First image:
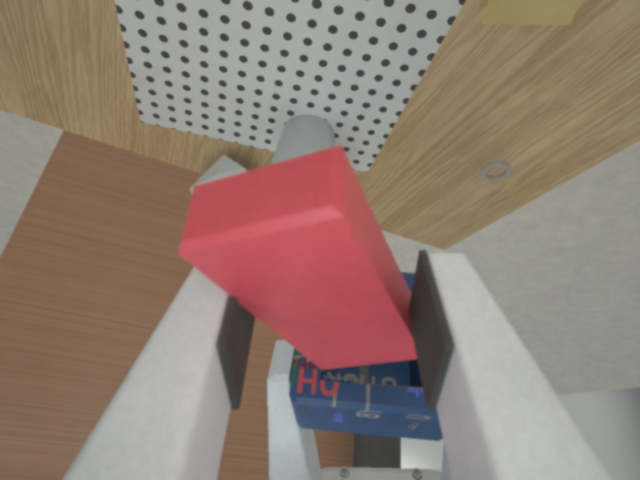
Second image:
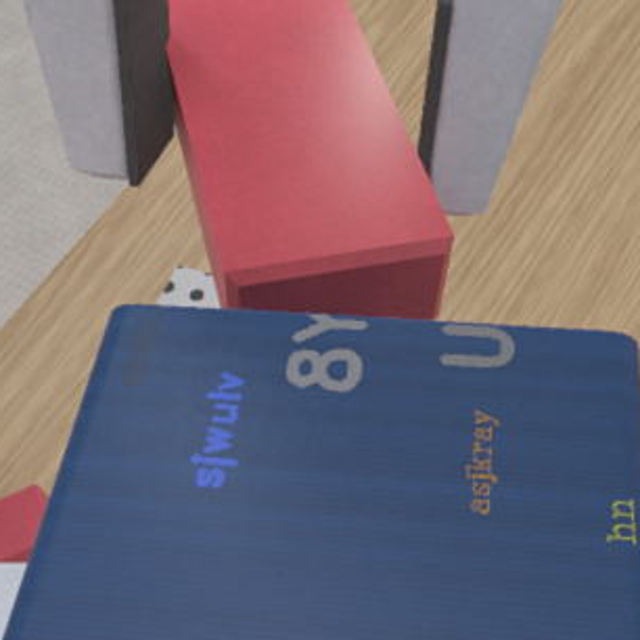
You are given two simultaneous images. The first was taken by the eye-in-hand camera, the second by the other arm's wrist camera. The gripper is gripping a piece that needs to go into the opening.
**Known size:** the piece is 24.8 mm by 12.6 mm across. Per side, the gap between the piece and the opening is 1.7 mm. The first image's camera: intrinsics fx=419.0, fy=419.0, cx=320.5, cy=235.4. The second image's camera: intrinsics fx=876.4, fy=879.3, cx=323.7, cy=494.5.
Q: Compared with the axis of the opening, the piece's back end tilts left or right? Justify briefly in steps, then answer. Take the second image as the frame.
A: Leading end at [341, 304]
50 mm back along its center line: [250, 40]
If it were straight, that would be at [383, 36]
The difference has a component of 129.8 px left
At about 7.24 px/mm, that's 129.8 / 7.24 = 17.9 mm
Its back end leans asin(17.9 / 50) = 21° that way, so its leading end points right
Final answer: Left

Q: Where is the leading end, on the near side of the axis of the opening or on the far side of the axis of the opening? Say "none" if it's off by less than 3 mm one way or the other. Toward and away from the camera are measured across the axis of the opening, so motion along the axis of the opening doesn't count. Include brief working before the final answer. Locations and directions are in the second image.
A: The second image: leading end at [341, 304], opening at [350, 405]
The first image: leading end at [370, 340], opening at [375, 352]
Let g be the gap along the axis, d the offset away from the second image's camera, and s the offset to the right in the second image
s ≈ -2.4 mm
In the second image it looks 10.7 mm out along the axis: 0.8 g - 0.6 d - 0.01 s = 10.7
In the first image it looks 2.5 mm out along the axis: 0.34 g + 0.87 d + 0.36 s = 2.5
Solving: g = 12.6 mm, d = -1.0 mm
Final answer: none

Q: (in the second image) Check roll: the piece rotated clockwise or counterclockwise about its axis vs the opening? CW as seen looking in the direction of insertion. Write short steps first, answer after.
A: Across its leading end, its midline runs from [240, 321] to [439, 288]
Matched to the opening, that would run from [241, 326] to [439, 282]
So it's rolled about 5° counterclockwise
Final answer: Counterclockwise

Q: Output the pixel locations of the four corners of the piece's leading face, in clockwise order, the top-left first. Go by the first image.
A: [328, 326], [413, 313], [419, 355], [328, 365]

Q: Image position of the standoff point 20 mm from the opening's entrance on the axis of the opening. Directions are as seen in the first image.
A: [383, 323]

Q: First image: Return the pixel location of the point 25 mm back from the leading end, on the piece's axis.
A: [336, 296]

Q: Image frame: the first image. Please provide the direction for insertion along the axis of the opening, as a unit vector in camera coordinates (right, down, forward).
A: [0.01, 0.57, 0.82]

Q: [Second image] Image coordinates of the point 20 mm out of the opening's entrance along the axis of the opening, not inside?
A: [369, 265]

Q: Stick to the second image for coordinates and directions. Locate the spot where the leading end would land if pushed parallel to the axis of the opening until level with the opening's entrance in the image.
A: [327, 395]

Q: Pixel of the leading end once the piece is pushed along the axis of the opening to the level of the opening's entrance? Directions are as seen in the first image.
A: [366, 356]

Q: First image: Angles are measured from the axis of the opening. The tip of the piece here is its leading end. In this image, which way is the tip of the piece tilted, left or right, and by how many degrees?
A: Right, 20 degrees

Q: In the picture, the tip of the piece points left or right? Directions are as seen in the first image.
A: right
